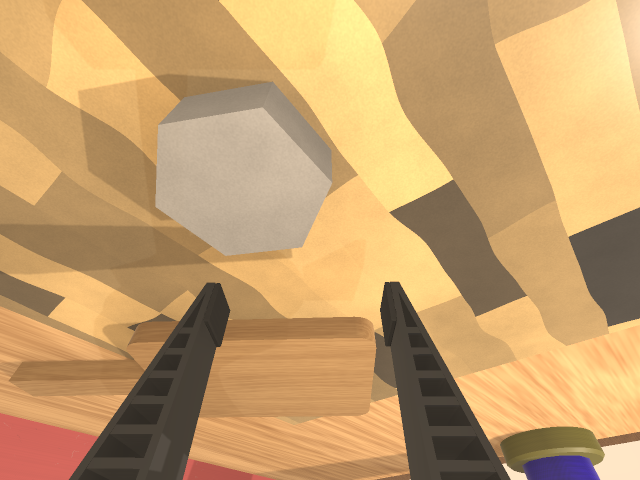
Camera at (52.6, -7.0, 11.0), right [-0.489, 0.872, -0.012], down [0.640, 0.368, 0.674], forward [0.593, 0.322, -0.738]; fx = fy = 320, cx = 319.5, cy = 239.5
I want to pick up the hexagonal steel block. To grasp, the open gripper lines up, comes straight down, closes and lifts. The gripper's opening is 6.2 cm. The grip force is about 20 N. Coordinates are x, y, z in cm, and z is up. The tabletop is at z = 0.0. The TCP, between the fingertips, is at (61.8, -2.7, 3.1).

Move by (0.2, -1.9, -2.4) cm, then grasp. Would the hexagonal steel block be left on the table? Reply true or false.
true
